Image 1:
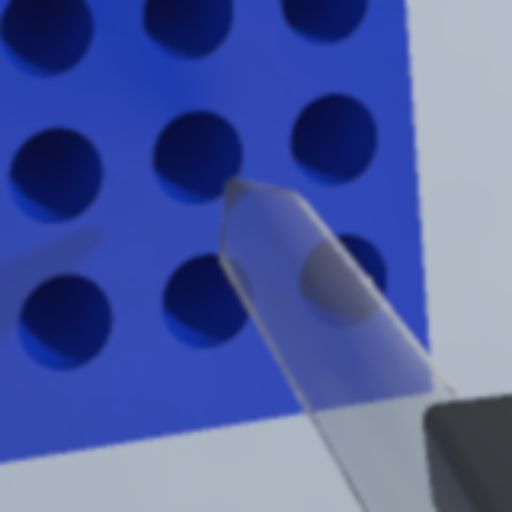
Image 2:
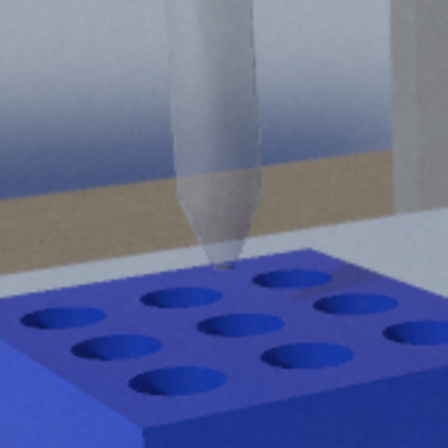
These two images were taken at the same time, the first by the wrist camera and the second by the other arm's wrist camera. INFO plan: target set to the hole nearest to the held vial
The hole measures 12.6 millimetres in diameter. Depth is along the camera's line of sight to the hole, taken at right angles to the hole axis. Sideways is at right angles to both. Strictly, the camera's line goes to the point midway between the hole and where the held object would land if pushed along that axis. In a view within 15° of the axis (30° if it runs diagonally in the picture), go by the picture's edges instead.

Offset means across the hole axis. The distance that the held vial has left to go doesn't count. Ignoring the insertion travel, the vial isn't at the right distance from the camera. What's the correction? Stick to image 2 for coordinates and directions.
Move it farther from the camera.
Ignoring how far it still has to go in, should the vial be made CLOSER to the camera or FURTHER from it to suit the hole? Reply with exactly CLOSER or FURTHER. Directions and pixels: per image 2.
FURTHER
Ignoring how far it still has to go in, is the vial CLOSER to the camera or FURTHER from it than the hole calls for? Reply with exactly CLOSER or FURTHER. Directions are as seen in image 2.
CLOSER
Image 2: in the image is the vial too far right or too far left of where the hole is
too far left
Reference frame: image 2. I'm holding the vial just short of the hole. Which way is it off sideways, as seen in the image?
Left.
